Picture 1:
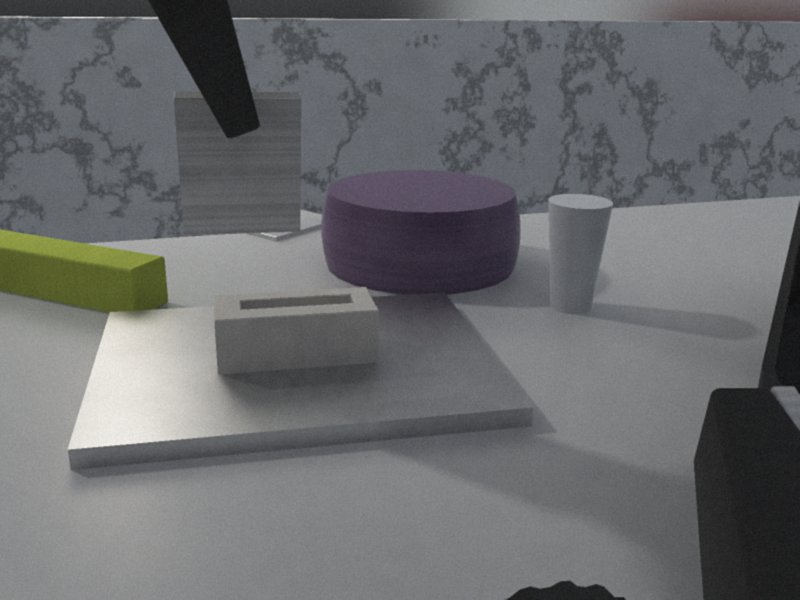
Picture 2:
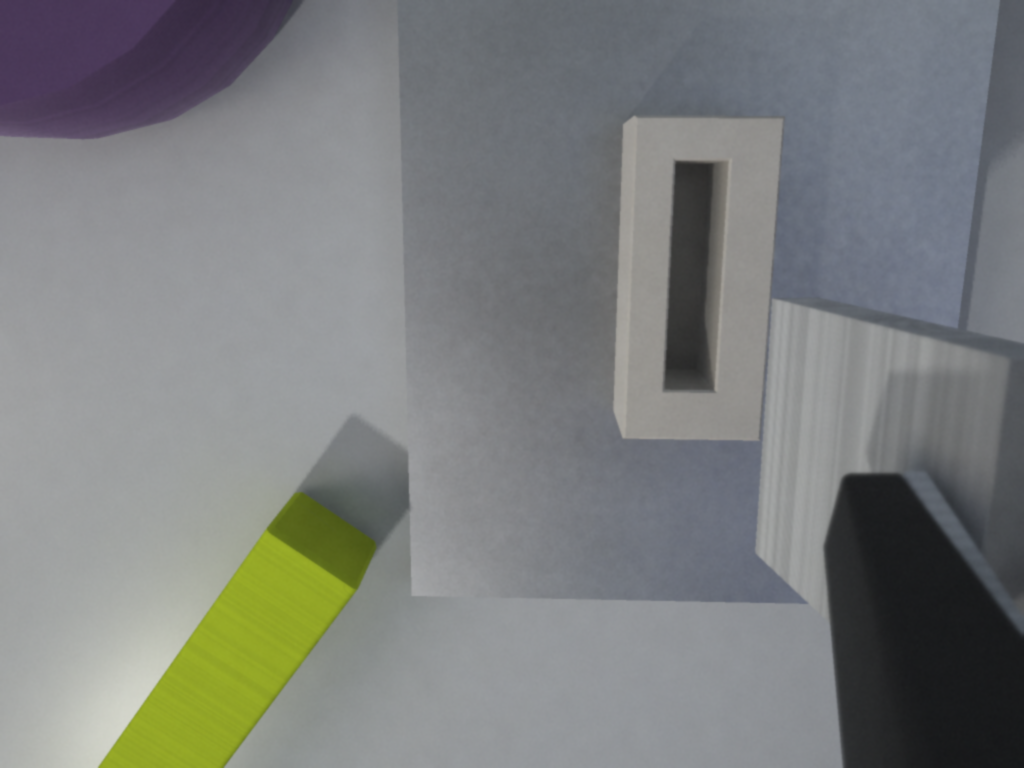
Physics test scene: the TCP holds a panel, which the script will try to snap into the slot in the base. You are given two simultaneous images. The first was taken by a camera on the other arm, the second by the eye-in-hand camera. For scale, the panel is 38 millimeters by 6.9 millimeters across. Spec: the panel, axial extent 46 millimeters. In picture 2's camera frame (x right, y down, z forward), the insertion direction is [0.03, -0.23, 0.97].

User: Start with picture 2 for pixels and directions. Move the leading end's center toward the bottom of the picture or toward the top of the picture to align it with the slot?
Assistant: Up
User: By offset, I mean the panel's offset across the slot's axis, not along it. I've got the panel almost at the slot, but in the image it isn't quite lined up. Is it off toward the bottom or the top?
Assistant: bottom
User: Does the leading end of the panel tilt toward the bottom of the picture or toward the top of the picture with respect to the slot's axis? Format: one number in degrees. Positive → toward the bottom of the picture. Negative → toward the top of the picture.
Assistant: 0.8
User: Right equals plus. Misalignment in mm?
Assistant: 8 mm
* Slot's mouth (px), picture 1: [297, 301]
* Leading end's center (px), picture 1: [242, 229]
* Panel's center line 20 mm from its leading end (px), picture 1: [240, 173]
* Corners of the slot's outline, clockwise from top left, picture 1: [240, 300], [350, 294], [354, 302], [241, 309]
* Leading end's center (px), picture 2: [785, 428]
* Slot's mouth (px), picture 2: [696, 279]
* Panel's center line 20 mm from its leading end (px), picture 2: [861, 472]
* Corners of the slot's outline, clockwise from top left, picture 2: [675, 160], [729, 160], [714, 390], [664, 390]
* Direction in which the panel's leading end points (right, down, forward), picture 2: [-0.15, -0.21, 0.97]
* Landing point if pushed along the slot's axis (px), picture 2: [737, 381]
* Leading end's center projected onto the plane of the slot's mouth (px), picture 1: [246, 313]
